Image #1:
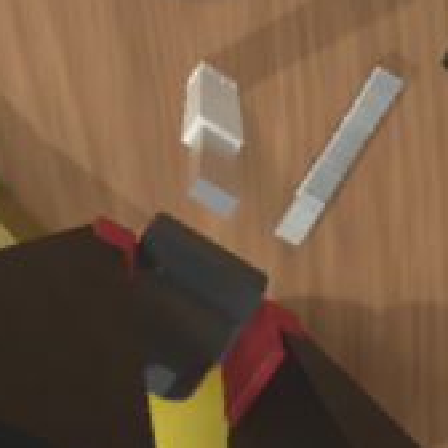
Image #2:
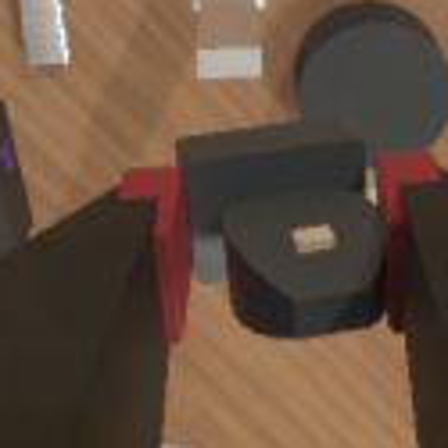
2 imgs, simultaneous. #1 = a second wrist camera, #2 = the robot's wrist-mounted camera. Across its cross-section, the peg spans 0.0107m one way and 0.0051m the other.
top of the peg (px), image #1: [213, 198]
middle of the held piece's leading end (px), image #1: [192, 280]
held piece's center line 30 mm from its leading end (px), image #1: [153, 356]
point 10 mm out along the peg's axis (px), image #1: [213, 214]
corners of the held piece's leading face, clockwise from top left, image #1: [159, 208], [271, 276], [222, 349], [115, 284]
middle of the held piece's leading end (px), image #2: [265, 184]
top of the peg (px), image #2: [229, 62]
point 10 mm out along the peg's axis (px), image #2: [229, 83]
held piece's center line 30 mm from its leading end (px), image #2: [321, 292]
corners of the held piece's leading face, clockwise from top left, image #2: [173, 137], [345, 113], [351, 229], [186, 255]
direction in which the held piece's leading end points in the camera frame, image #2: [-0.14, -0.44, 0.89]
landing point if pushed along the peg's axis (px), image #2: [255, 61]
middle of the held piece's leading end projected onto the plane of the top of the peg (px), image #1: [196, 188]
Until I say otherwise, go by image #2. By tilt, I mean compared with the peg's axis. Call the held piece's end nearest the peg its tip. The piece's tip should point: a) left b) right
b
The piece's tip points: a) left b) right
a
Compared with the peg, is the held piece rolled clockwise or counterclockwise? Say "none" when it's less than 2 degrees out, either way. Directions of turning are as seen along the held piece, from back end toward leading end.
counterclockwise
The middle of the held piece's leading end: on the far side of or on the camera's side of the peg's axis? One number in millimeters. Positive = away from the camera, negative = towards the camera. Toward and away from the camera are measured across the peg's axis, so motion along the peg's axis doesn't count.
-0.1
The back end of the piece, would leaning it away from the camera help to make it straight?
Yes
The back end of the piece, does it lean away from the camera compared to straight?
No
